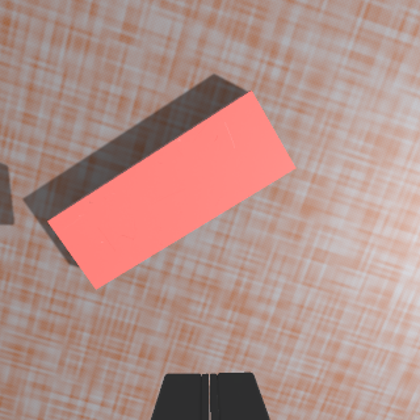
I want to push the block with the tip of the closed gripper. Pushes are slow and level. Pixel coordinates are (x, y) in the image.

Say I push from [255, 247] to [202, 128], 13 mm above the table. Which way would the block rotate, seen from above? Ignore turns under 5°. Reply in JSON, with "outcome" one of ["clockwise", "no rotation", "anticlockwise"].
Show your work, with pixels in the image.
In the image, it goes mostly up.
The center of mass is at [171, 191].
The push's line passes right of the center of mass.
Pushing up, right of the center of mass, turns it counterclockwise.
Answer: {"outcome": "anticlockwise"}
